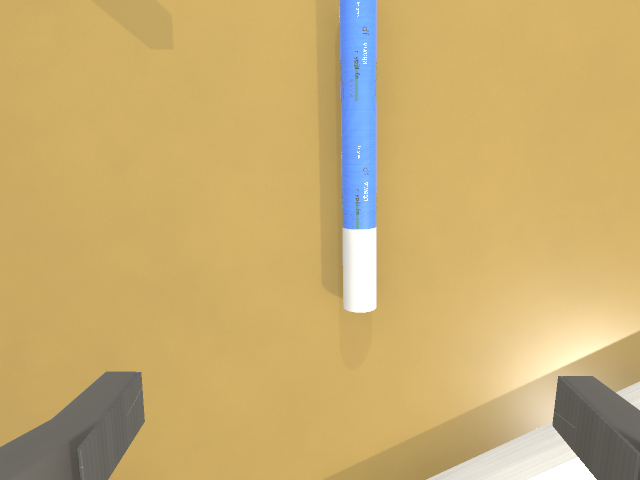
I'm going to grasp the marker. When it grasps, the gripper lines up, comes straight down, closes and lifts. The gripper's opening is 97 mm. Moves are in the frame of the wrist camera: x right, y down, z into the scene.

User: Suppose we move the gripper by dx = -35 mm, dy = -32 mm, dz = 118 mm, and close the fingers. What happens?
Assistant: A finger hits the marker on the way in.
